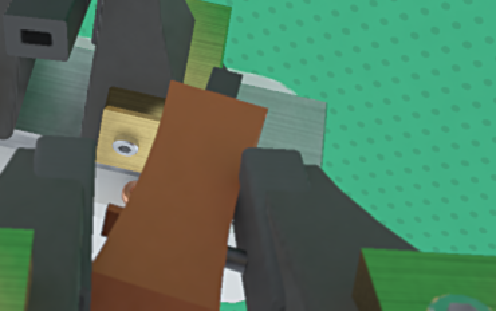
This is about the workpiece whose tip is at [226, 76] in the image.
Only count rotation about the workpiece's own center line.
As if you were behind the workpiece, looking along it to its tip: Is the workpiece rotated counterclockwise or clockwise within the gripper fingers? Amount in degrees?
Clockwise, 7°
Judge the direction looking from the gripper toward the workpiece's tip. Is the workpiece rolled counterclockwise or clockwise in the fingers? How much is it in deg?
Clockwise, 7°
